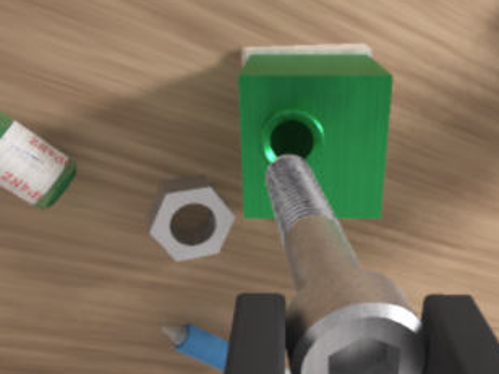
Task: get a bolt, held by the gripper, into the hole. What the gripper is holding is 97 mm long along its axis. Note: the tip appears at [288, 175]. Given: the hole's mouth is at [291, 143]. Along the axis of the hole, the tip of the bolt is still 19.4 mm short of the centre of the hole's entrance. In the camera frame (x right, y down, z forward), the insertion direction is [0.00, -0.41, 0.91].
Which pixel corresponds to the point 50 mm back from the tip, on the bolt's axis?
[314, 241]

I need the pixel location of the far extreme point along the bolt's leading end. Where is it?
[288, 195]

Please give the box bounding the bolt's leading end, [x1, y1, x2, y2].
[267, 155, 308, 195]

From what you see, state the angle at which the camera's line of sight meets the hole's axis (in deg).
16°

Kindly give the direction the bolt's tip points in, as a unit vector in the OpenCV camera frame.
[-0.13, -0.41, 0.90]

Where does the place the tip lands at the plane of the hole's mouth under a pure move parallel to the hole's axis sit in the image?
[288, 158]

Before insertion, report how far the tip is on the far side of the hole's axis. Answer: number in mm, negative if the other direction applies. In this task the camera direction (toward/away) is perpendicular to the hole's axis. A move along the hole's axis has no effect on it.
5.8

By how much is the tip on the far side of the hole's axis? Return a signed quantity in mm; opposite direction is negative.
5.8

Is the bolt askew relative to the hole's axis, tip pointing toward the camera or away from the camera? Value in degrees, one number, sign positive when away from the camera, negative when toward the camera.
0

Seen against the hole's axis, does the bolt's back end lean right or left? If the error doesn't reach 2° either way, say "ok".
right
